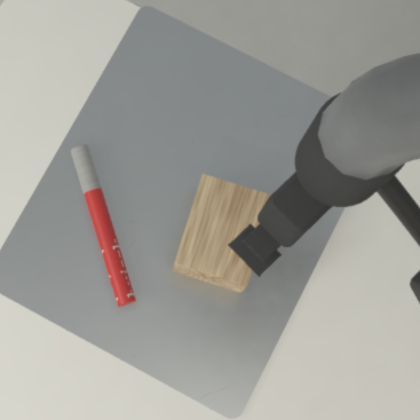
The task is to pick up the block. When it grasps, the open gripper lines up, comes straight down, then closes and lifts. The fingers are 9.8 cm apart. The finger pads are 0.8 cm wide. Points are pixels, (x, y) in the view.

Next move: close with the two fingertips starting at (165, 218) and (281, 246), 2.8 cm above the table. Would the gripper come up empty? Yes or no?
No
